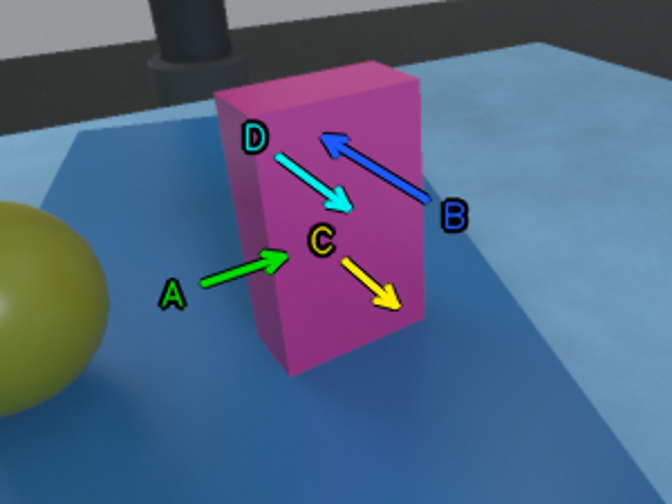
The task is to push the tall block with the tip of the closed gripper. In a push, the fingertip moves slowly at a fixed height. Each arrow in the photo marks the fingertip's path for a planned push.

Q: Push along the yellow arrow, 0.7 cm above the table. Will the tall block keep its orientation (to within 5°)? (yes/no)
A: no
